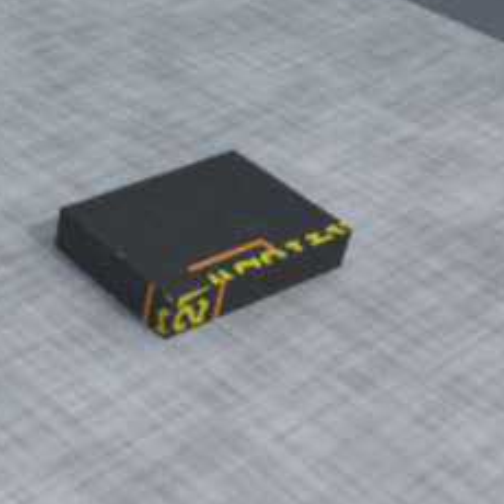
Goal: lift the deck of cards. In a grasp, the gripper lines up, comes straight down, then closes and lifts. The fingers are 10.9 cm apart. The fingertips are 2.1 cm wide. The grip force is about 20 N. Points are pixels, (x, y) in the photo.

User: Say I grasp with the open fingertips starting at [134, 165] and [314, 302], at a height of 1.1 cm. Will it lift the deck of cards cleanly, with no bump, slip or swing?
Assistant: Yes.
